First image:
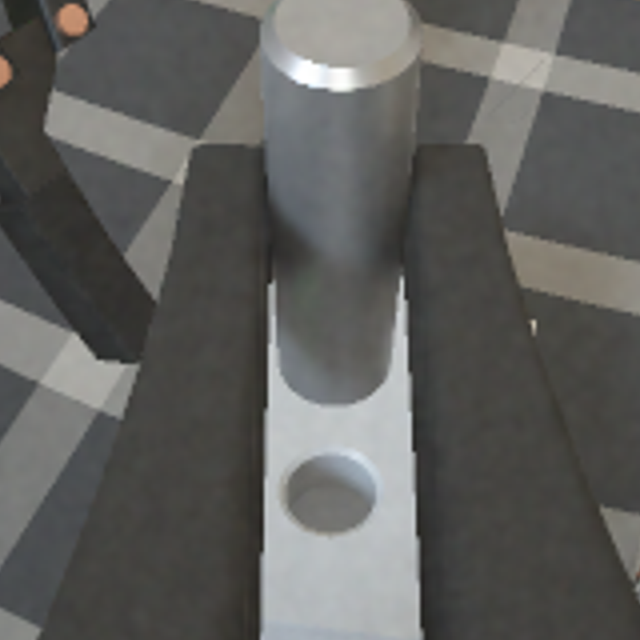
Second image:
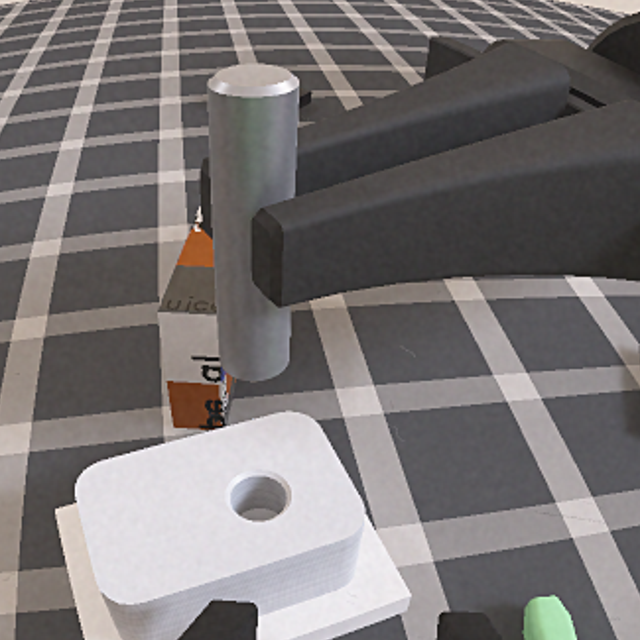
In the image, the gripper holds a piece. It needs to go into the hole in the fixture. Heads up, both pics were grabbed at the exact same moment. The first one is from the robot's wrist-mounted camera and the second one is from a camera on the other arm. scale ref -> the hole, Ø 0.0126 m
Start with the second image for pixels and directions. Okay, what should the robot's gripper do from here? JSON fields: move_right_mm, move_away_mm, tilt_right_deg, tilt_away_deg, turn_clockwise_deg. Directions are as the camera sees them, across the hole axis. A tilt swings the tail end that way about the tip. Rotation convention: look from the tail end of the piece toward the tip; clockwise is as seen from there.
{"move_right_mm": 0.1, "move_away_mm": -0.1, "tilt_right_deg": 0, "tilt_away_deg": 0, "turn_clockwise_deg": 0}
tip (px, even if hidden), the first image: (334, 362)
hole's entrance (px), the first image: (330, 490)
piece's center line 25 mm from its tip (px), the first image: (337, 234)
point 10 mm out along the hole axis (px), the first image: (331, 463)
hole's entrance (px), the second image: (258, 495)
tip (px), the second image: (254, 362)
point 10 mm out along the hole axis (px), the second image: (257, 465)
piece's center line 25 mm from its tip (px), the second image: (252, 242)
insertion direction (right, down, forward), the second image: [-0.07, 0.65, 0.76]
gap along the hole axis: 39 mm
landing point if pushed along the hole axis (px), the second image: (258, 495)
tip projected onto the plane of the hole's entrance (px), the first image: (331, 490)
